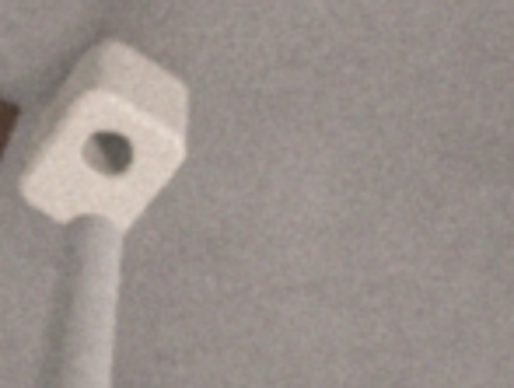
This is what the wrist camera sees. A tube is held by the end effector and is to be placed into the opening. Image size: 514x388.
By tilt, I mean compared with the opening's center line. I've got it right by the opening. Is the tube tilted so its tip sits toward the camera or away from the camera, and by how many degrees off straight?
Tip away from the camera, 2.2°
